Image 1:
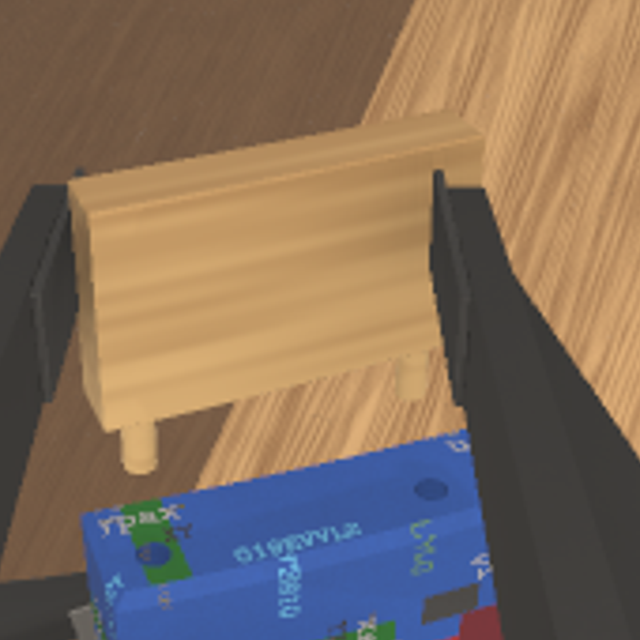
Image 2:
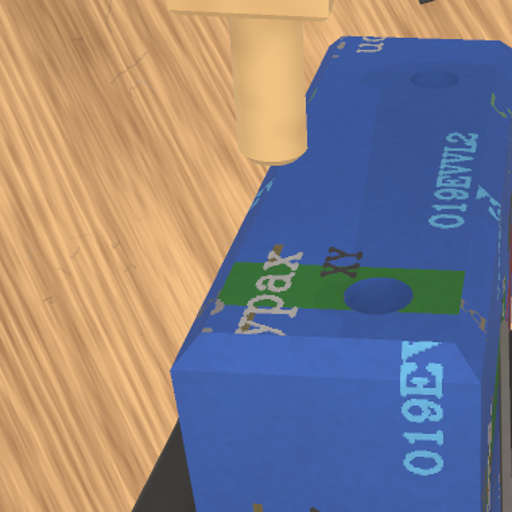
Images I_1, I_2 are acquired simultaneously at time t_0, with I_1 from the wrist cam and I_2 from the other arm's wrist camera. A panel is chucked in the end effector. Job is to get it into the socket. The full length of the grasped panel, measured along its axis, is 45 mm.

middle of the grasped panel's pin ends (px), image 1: [280, 430]
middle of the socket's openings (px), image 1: [296, 523]
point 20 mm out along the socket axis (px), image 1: [297, 413]
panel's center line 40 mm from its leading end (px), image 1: [284, 189]
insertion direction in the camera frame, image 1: [0.00, 0.95, 0.32]
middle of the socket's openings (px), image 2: [411, 169]
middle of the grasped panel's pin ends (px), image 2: [308, 45]
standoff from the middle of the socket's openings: 11 mm
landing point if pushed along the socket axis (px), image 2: [318, 163]
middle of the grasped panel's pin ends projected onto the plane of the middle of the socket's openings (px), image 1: [280, 487]

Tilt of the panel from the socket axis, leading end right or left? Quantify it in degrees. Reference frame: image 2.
left, 3 degrees

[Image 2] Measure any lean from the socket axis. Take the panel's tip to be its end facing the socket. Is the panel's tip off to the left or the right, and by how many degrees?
The left, 3°

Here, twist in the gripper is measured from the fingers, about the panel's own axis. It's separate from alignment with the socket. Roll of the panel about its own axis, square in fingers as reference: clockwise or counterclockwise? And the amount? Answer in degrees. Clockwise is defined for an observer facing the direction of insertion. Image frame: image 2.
counterclockwise, 25 degrees

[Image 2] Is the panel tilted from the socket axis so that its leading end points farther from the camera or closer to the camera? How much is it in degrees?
0 degrees

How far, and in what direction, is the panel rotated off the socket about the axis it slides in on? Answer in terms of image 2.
4 degrees counterclockwise

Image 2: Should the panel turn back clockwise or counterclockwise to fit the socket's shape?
clockwise

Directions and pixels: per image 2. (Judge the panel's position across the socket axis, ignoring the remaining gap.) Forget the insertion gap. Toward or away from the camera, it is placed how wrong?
Too far away from the camera

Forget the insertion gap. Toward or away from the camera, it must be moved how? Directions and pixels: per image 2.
Toward the camera
